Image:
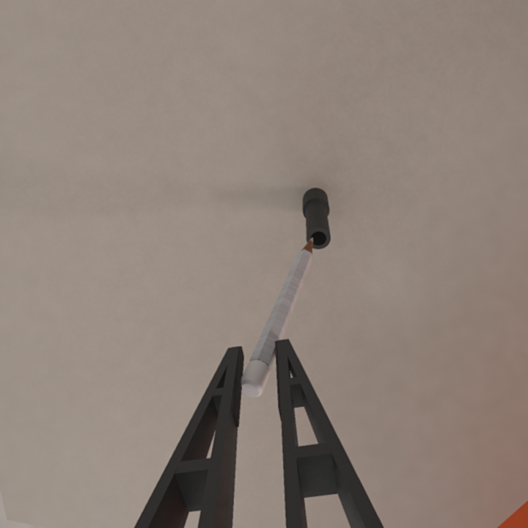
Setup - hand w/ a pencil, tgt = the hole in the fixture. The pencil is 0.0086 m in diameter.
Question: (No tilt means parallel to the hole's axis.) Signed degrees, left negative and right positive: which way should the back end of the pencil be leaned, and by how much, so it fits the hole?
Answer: +13°
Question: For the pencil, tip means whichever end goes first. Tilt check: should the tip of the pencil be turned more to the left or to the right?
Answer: left
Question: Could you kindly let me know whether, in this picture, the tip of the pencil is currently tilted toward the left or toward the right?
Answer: The tip is tilted toward the right.
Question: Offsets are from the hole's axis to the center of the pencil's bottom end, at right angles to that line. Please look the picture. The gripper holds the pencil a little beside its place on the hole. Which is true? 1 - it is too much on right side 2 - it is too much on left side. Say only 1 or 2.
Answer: 2
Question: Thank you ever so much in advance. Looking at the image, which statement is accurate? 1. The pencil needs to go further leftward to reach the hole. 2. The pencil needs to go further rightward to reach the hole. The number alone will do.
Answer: 2
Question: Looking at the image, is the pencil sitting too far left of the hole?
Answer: Yes
